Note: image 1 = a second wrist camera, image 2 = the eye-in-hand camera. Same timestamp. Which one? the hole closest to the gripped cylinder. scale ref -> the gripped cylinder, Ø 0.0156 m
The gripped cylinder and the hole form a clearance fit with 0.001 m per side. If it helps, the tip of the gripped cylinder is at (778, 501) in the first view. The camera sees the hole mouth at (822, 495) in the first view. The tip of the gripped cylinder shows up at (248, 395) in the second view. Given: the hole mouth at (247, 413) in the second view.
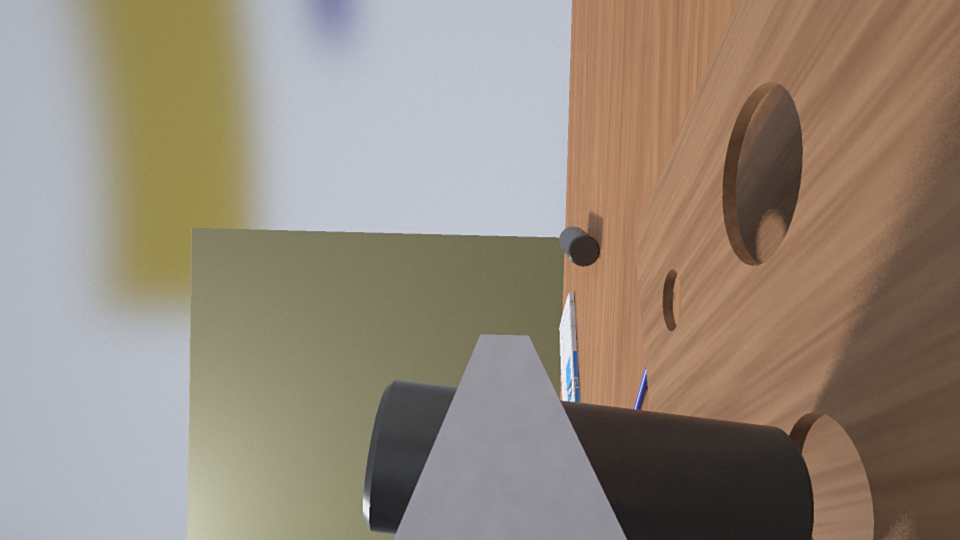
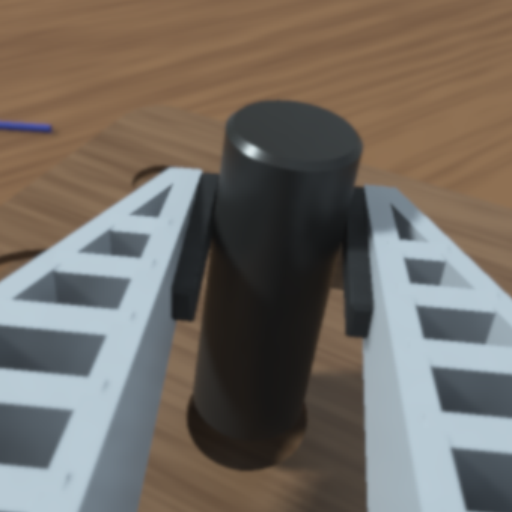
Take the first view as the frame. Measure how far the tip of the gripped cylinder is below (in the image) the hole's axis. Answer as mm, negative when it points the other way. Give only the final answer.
0.7
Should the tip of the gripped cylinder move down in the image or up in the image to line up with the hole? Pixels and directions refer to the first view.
up
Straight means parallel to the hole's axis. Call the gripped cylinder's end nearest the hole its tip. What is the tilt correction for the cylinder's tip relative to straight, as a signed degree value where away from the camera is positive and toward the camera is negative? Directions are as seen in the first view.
-1.9°
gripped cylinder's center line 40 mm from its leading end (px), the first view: (404, 455)
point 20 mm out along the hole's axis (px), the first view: (635, 490)
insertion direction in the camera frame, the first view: [1.00, 0.03, 0.00]
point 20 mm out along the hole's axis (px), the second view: (254, 315)
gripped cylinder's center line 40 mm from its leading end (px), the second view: (291, 149)
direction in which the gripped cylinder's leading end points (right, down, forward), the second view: [-0.14, 0.88, 0.45]
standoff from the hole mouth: 5.0 mm
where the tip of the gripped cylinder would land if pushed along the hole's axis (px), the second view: (246, 418)
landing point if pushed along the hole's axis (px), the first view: (825, 503)
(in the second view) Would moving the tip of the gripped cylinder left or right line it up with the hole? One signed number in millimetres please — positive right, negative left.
0.0
